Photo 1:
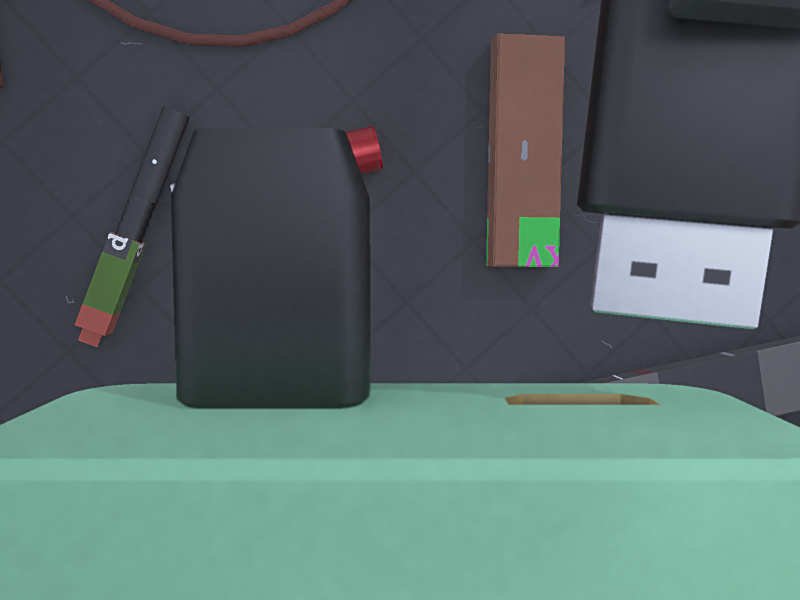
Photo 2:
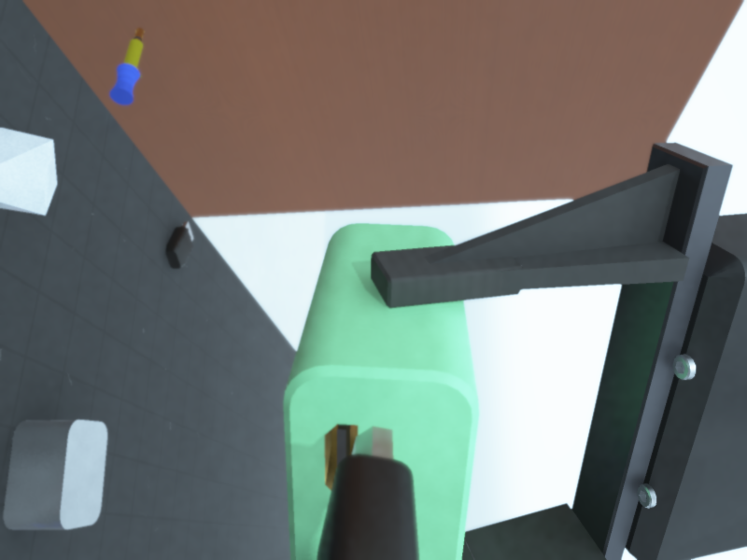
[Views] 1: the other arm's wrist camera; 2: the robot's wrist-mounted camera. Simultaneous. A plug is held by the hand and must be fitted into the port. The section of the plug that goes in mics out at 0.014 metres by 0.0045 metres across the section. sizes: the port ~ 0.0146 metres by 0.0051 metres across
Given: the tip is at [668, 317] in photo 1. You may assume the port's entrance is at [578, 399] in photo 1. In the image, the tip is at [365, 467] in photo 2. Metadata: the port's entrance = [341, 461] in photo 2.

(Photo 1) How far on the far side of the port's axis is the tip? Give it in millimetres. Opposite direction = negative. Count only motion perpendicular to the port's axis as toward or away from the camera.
-1.8
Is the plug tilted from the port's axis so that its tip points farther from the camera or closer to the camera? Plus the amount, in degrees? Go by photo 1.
1° farther
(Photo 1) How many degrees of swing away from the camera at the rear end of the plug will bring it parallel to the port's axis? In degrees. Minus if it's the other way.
1
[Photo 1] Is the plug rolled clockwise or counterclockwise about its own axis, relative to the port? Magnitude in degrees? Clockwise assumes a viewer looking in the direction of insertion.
10° clockwise
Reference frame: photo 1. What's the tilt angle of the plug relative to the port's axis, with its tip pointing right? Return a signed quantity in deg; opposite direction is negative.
-6
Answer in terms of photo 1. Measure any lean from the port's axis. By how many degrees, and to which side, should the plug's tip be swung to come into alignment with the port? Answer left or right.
6 degrees, right
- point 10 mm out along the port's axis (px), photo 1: [580, 298]
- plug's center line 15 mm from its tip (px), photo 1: [691, 152]
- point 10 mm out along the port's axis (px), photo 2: [334, 511]
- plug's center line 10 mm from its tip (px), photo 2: [363, 519]
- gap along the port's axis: 8.6 mm
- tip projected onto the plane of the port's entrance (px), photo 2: [369, 427]
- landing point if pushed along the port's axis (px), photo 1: [665, 409]
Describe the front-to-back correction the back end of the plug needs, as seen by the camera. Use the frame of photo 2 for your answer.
Leaning away from the camera
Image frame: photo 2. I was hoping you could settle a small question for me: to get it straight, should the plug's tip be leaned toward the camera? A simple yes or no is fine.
Yes
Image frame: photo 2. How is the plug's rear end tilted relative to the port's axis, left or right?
right
